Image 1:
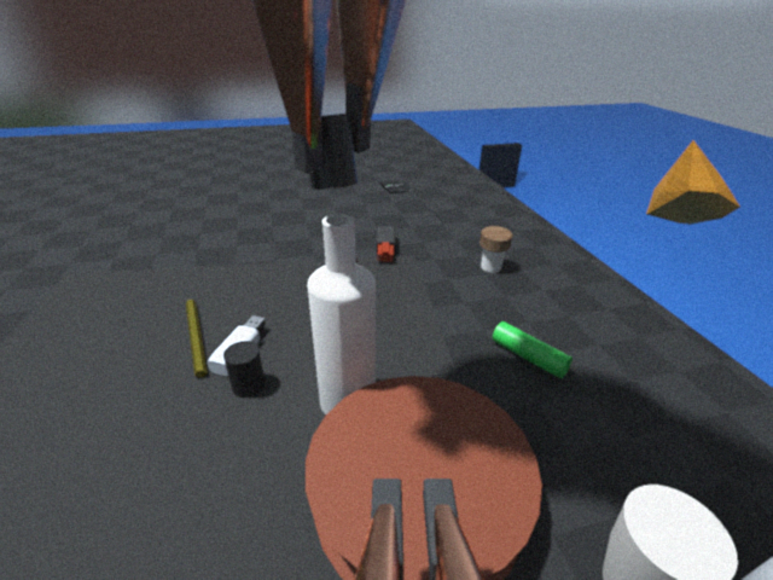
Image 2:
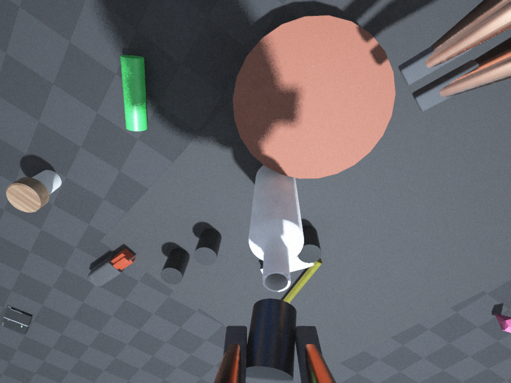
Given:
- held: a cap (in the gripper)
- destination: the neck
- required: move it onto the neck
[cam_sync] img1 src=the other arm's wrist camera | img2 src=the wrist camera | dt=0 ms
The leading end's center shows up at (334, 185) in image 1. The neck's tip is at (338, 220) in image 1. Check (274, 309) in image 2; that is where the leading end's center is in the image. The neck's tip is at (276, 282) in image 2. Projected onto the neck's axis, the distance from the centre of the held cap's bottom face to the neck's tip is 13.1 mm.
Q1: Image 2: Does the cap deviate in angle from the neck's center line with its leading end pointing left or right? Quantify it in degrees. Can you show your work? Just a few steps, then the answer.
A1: Leading end at (274, 309)
20 mm back along its center line: (268, 364)
If it were straight, that would be at (274, 358)
The difference has a component of 6.2 px left
At about 2.95 px/mm, that's 6.2 / 2.95 = 2.1 mm
Its tail end leans asin(2.1 / 20) = 6° that way, so its leading end points right
Final answer: right, 6 deg
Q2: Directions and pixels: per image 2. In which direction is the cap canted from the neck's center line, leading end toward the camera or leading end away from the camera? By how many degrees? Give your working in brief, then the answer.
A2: Leading end at (274, 309)
20 mm back along its center line: (268, 364)
If it were straight, that would be at (274, 358)
The difference has a component of 8.1 px away from the camera
At about 1.82 px/mm, that's 8.1 / 1.82 = 4.5 mm
Its tail end leans asin(4.5 / 20) = 13° that way, so its leading end points toward the camera
Final answer: toward, 13 deg
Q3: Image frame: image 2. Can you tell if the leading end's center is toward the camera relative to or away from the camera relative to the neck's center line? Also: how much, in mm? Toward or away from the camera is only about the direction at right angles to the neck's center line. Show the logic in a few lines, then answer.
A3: Image 2: leading end at (274, 309), neck at (276, 282)
Image 1: leading end at (334, 185), neck at (338, 220)
Let g be the gap along the axis, d the offset away from image 2's camera, and s the offset to the right in image 2
s ≈ -0.8 mm
In image 2 it looks 10.4 mm out along the axis: 0.7 g + 0.71 d = 10.4
In image 1 it looks -0.7 mm across the axis (right is positive): -0.73 d - 0.68 s = -0.7
Solving: g = 13.1 mm, d = 1.7 mm
Final answer: away, 1.7 mm
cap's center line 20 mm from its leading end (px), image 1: (326, 127)
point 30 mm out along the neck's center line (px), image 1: (334, 139)
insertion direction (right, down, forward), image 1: [-0.02, 0.83, 0.56]
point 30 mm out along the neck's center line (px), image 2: (277, 346)
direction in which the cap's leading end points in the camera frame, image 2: [0.15, -0.66, 0.74]
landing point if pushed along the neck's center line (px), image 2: (274, 284)
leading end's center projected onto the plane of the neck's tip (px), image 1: (336, 218)
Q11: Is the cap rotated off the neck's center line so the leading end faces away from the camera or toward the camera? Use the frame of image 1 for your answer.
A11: toward
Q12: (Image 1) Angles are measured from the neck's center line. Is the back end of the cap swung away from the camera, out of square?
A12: Yes
